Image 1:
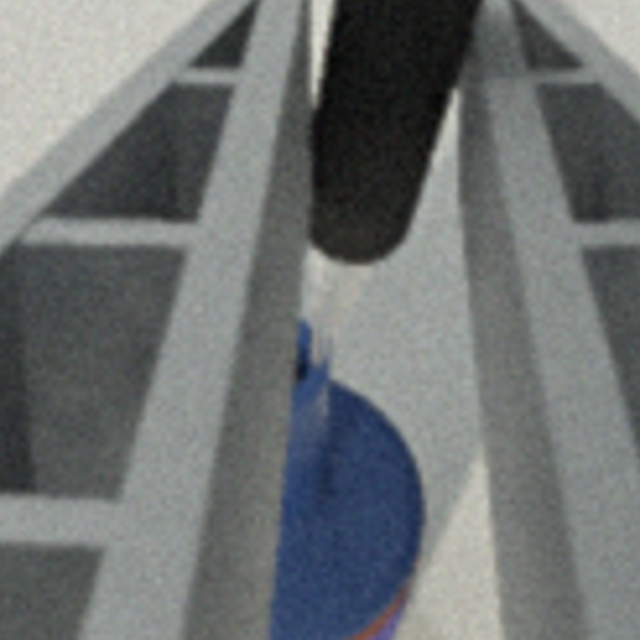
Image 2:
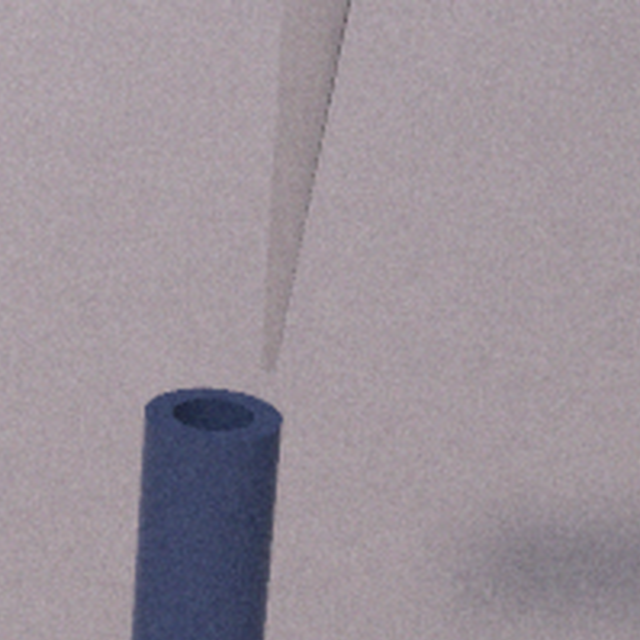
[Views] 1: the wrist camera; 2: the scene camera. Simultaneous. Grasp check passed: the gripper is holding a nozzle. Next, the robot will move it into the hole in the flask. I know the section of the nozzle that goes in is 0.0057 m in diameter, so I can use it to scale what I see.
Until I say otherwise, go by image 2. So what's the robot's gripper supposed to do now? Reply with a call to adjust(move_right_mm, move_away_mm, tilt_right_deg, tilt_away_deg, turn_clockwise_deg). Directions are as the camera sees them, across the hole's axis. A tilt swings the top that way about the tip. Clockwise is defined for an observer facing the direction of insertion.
adjust(-3.9, 1.7, -3, 4, 0)
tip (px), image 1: (317, 362)
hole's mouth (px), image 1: (276, 362)
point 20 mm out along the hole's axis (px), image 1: (279, 275)
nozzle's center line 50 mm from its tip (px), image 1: (372, 141)
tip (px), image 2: (267, 369)
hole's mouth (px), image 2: (213, 414)
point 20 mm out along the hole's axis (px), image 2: (230, 165)
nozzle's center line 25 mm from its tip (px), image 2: (309, 57)
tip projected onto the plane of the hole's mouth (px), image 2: (263, 427)
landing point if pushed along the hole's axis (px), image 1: (315, 380)

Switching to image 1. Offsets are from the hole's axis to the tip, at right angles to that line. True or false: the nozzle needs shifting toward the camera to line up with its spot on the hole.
False

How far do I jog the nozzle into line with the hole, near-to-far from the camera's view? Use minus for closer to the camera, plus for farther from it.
+1.7 mm
